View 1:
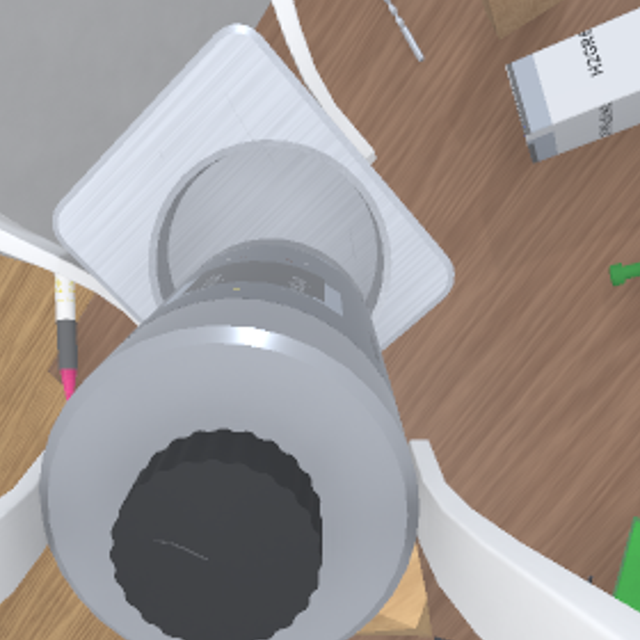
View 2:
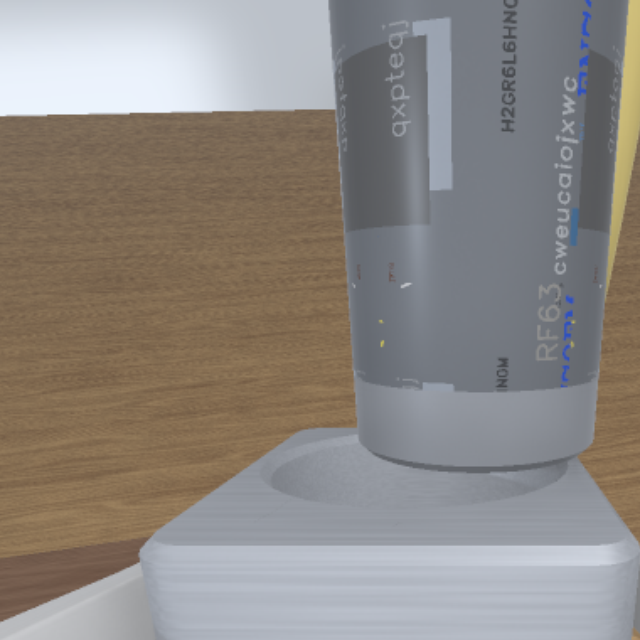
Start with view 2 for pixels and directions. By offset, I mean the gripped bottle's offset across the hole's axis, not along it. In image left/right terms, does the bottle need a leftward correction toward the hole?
Yes

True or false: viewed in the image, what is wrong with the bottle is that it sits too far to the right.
True

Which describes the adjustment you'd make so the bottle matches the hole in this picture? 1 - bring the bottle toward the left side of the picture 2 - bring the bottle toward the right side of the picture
1

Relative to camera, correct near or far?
Near

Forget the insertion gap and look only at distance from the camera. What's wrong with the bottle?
Too far from the camera.

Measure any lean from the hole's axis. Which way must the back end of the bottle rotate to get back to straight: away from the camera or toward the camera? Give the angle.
Away from the camera, 2°
